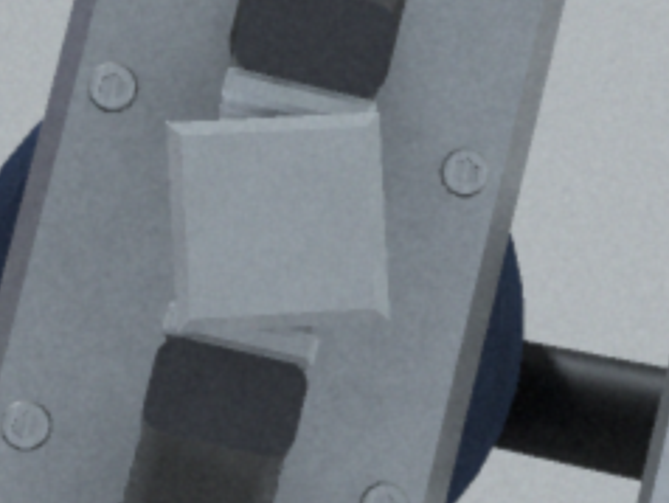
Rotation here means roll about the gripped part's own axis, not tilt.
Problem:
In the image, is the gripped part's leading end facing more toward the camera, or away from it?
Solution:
toward
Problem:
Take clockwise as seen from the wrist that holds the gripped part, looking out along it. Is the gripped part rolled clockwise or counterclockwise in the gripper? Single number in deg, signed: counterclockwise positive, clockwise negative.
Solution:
-17
